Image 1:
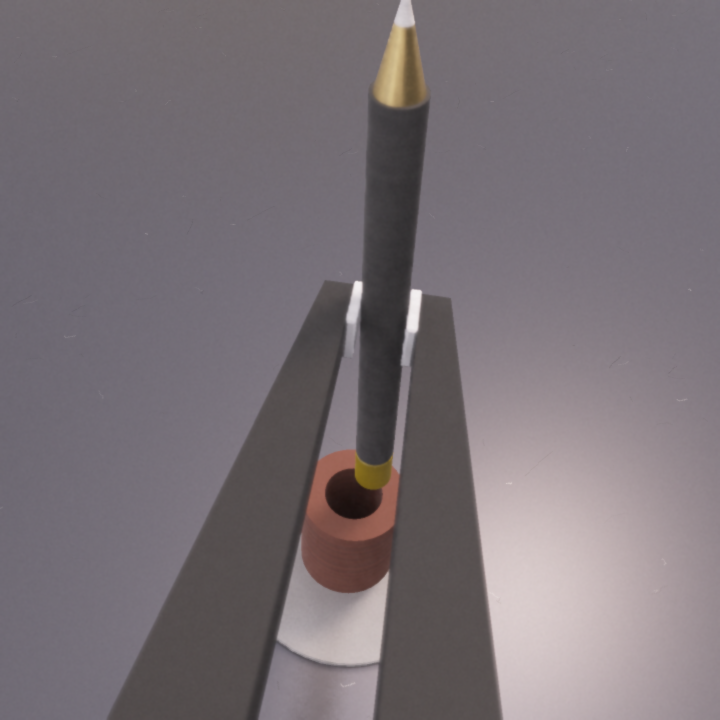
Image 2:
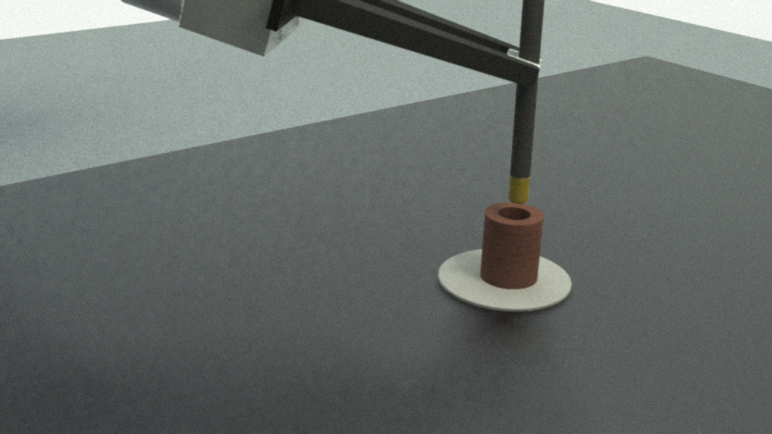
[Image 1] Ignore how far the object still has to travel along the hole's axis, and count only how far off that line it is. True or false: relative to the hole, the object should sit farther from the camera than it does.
False
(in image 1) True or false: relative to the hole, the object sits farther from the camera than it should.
True
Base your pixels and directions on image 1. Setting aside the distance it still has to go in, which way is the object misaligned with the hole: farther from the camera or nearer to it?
Farther
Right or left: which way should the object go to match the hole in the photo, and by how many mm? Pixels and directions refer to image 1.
Left, 5.0 mm
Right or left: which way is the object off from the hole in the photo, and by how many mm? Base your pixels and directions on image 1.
Right, 5.0 mm
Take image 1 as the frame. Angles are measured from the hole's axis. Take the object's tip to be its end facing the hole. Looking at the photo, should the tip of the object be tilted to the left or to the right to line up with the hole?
To the left.
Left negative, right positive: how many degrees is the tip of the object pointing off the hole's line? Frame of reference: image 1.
2°
